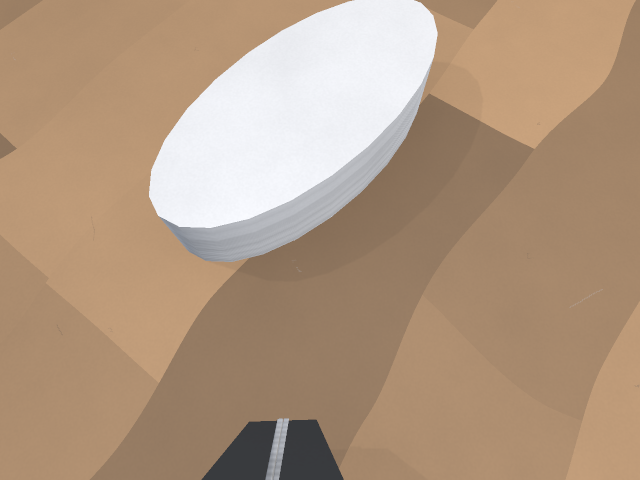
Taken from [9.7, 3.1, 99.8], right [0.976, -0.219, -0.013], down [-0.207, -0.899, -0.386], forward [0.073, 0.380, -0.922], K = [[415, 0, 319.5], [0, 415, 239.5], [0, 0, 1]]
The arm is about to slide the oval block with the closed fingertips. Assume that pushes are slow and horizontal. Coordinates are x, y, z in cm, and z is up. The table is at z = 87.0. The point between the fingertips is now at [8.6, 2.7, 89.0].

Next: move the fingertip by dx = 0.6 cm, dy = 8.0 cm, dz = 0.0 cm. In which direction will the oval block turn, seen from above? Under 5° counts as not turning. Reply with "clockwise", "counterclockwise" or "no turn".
clockwise
